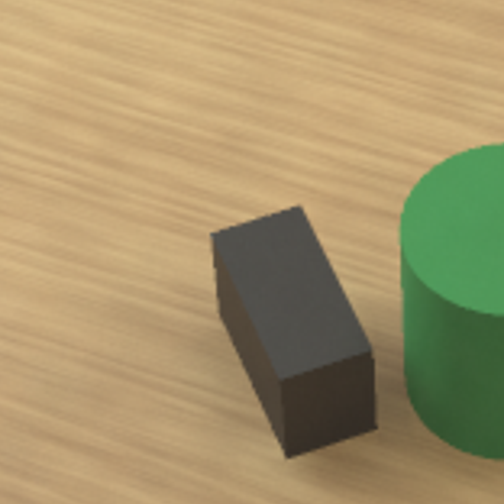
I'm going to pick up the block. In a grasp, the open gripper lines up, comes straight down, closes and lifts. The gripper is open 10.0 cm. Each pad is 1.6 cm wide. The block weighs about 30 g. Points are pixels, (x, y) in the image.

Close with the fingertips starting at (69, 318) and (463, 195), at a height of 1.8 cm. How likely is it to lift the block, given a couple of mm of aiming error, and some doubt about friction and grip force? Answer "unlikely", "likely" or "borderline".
likely
